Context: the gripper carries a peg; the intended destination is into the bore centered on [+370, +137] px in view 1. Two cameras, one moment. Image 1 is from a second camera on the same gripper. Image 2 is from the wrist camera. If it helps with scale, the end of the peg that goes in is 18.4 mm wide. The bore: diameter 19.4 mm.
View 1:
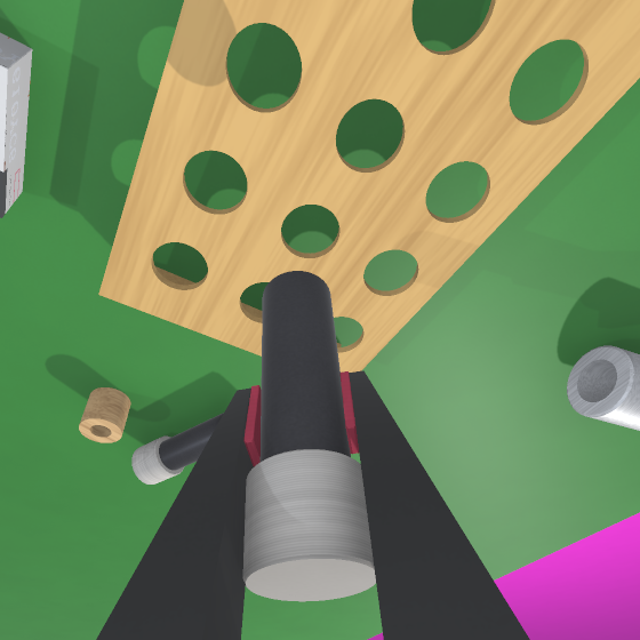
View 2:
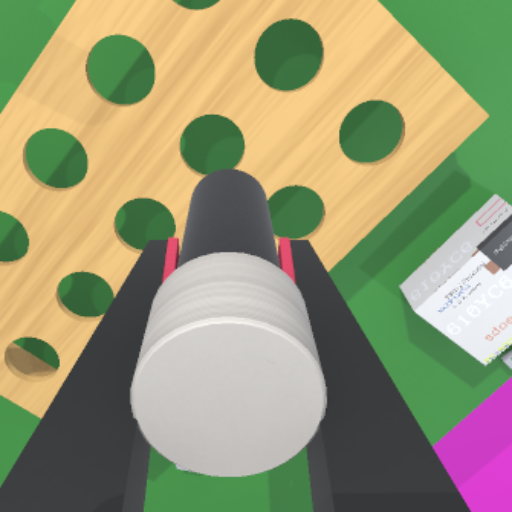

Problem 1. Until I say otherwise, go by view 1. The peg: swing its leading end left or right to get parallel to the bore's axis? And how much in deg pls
1° right
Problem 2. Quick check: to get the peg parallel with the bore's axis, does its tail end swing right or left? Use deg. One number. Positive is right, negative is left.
-1
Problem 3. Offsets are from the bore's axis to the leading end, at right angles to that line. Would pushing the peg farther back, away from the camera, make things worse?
Yes
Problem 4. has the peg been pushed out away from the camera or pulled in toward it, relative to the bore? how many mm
pushed out away from the camera, 21.6 mm
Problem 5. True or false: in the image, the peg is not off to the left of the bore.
False
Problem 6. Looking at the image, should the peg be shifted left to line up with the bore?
No
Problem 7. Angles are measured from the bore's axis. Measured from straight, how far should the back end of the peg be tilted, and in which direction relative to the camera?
2°, toward the camera
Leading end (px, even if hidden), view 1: (296, 295)
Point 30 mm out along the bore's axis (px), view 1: (384, 188)
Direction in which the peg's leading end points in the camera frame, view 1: [-0.04, -0.78, 0.62]
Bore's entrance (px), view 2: (144, 226)
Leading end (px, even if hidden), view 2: (228, 204)
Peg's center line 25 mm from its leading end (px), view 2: (228, 243)
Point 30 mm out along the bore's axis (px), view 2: (131, 270)
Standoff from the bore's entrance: 3.72 cm
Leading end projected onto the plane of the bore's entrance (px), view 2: (227, 160)
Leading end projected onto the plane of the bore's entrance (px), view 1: (294, 223)
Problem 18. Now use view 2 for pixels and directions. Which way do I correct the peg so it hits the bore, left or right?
left
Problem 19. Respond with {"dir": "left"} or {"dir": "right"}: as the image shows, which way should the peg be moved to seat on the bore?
{"dir": "left"}
